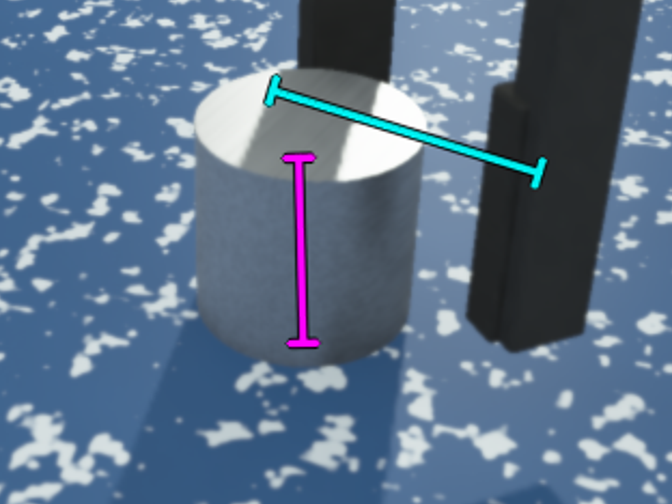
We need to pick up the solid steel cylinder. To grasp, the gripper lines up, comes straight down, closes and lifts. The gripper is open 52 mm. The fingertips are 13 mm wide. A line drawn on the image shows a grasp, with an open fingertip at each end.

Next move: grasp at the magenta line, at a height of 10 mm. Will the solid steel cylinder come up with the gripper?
Yes.
